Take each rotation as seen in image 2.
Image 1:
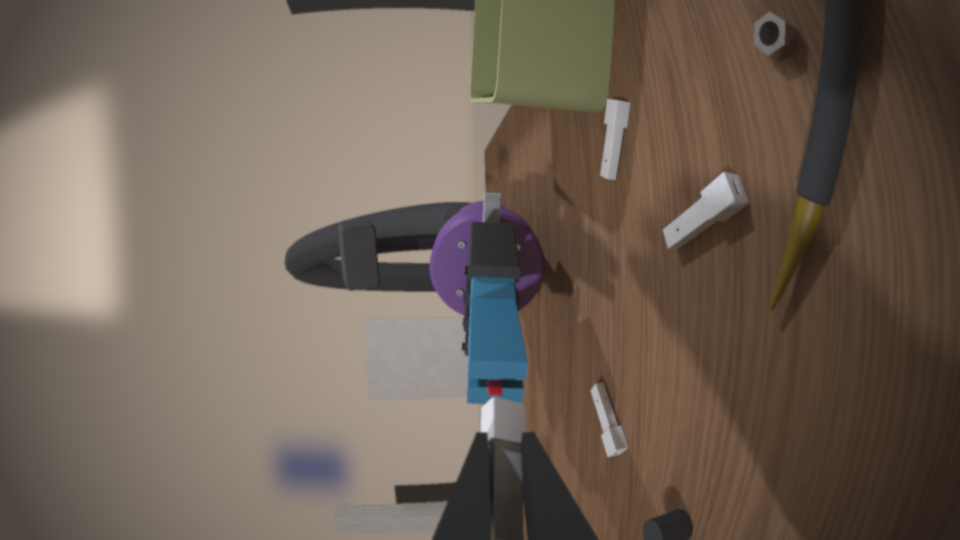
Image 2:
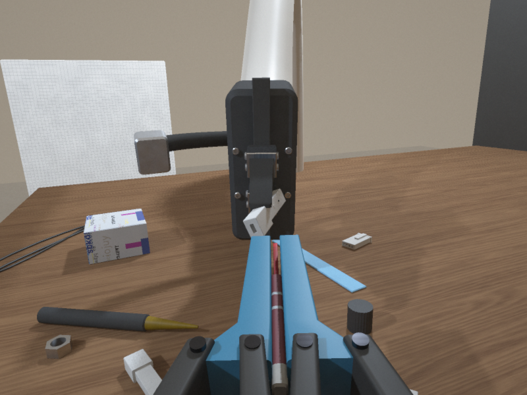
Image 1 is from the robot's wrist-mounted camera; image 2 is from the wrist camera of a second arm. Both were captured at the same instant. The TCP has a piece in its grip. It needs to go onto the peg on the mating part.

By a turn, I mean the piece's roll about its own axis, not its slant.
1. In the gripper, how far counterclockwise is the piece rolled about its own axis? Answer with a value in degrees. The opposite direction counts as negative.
25
